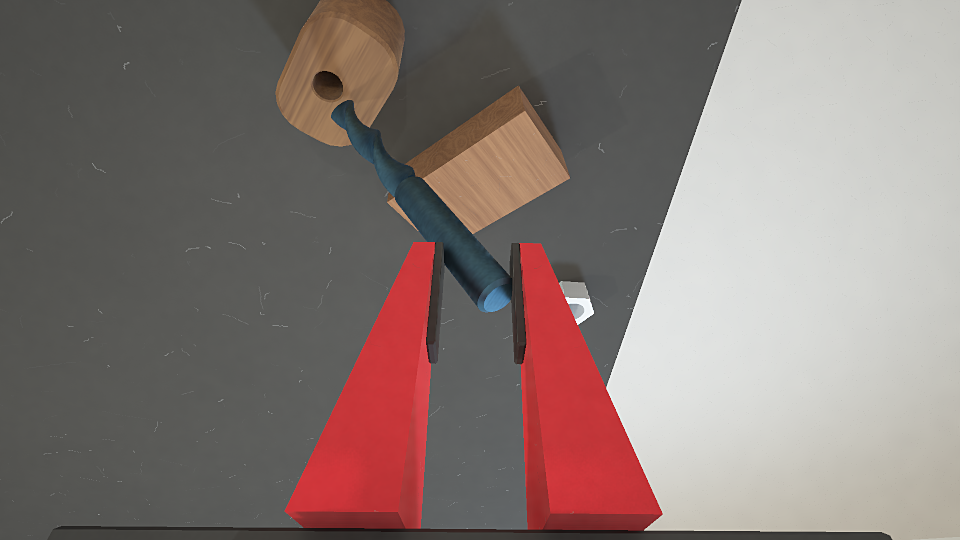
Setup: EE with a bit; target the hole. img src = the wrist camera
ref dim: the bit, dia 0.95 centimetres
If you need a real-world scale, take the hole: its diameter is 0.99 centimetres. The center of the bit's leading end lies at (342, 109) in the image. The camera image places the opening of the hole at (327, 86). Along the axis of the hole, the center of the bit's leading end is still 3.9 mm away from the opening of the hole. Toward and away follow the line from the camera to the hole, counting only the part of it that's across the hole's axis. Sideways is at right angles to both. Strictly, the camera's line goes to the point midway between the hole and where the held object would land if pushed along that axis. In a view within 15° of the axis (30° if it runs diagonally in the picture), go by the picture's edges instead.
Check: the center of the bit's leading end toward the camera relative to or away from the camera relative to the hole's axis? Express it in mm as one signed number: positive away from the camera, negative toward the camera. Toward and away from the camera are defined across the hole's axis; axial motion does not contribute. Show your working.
Leading end at (342, 109), hole at (327, 86)
Gap along the axis ≈ 3.9 mm
Pushed straight in, it lands at (344, 104)
Its miss has a component of 8.9 px away from the camera
Scale that way ≈ 2.69 px/mm
Offset = 8.9 / 2.69 = 3.3 mm
Answer: 3.3

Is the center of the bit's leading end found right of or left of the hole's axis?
Right

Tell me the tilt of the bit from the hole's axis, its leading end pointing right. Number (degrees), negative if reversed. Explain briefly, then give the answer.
Leading end at (342, 109)
50 mm back along its center line: (403, 183)
If it were straight, that would be at (311, 198)
The difference has a component of 79.0 px right
At about 3.92 px/mm, that's 79.0 / 3.92 = 20.2 mm
Its back end leans asin(20.2 / 50) = 24° that way, so its leading end points left
Answer: -24
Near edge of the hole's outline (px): (332, 73)
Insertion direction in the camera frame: [-0.05, -0.71, 0.70]
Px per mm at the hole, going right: 3.3
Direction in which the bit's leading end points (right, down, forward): [-0.51, -0.61, 0.60]
